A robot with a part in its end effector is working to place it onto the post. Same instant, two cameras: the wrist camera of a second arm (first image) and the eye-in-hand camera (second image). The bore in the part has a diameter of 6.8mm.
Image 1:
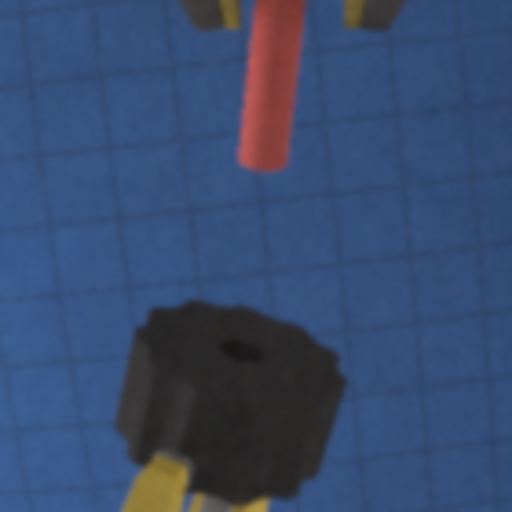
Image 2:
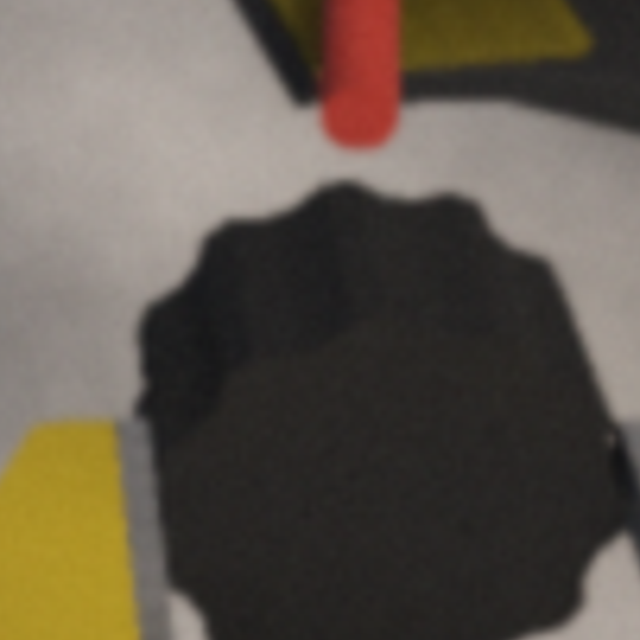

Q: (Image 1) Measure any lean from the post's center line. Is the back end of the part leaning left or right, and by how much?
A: Left, 8°

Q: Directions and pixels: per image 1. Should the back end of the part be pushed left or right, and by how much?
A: Right, 8°

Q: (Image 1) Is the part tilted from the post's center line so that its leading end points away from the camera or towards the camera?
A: away

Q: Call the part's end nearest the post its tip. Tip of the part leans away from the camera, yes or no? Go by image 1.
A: Yes

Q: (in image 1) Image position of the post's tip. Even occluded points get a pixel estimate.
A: (262, 161)

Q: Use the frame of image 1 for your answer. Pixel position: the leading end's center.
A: (242, 351)

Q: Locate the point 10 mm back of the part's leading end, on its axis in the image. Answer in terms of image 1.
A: (227, 407)

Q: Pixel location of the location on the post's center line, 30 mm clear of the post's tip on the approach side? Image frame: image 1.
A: (242, 344)

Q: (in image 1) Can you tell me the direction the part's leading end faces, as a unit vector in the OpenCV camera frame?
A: [0.25, -0.93, -0.26]

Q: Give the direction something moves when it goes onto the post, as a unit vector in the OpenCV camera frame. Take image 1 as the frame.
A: [0.11, -0.92, -0.38]

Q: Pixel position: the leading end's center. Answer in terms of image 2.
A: (351, 369)

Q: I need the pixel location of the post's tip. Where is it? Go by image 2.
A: (358, 120)

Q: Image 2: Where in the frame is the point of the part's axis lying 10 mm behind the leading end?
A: (372, 455)

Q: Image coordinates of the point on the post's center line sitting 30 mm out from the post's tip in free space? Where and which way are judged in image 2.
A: (353, 358)

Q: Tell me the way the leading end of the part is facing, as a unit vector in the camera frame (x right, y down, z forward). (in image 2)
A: [0.00, -0.50, 0.87]

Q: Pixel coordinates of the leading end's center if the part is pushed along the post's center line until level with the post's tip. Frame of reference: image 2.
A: (357, 119)

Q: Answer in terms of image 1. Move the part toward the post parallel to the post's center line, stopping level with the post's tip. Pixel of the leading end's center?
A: (263, 160)
